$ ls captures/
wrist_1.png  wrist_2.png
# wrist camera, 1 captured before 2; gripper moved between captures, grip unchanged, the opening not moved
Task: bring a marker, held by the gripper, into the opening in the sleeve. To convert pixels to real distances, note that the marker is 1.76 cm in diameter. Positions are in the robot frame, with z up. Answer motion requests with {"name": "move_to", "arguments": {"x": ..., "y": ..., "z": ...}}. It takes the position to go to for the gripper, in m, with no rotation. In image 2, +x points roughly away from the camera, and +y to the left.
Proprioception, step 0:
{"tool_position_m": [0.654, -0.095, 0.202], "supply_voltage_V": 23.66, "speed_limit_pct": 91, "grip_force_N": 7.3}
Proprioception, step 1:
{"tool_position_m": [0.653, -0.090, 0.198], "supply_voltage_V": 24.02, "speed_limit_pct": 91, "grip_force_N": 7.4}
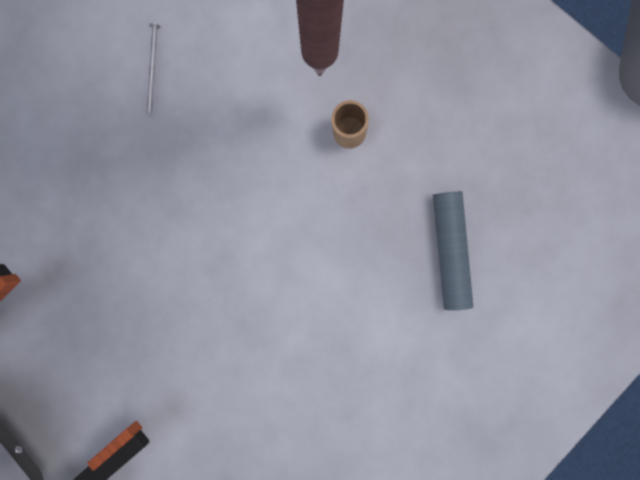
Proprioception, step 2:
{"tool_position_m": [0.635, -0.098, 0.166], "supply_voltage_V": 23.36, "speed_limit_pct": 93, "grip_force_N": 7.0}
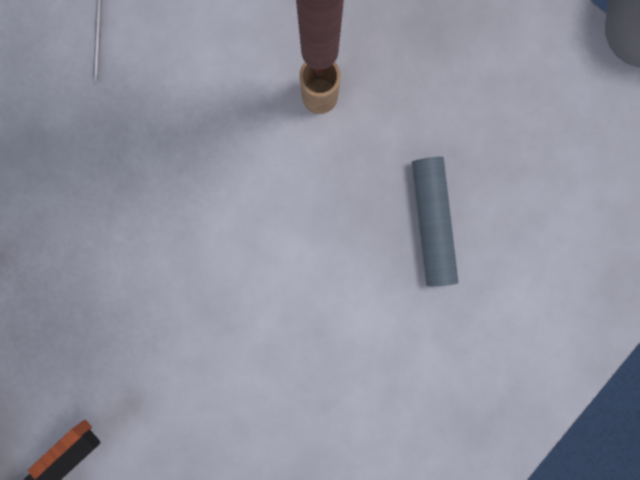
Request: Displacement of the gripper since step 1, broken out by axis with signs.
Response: [-0.018, -0.008, -0.032]
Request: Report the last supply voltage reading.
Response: 23.36 V
